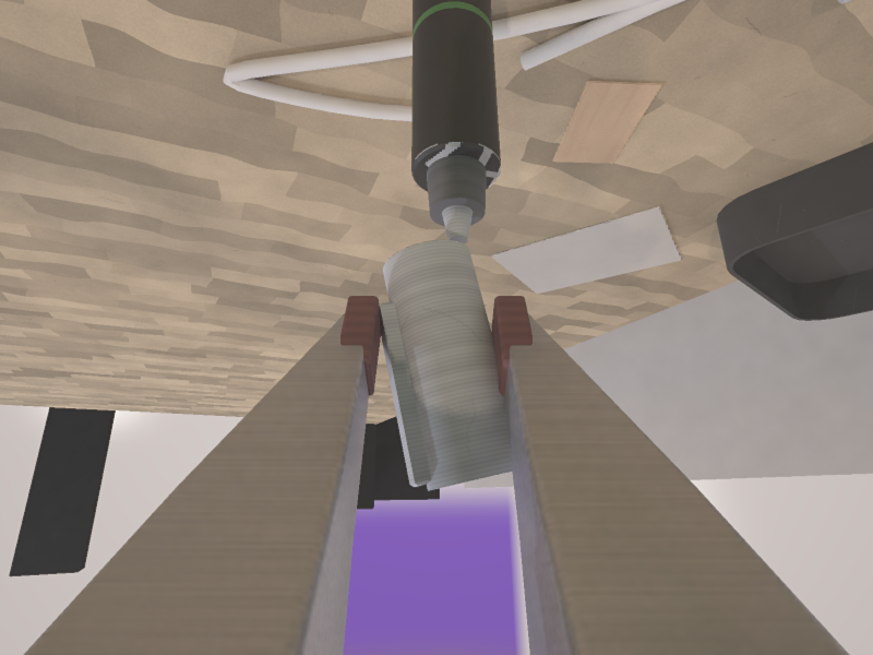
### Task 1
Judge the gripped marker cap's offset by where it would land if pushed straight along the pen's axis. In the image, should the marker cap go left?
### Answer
No
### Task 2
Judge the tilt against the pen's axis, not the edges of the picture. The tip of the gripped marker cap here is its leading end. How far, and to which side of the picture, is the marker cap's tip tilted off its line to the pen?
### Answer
12° to the left
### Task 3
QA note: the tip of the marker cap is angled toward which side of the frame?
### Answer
Left
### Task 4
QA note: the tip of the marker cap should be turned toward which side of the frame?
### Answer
Right
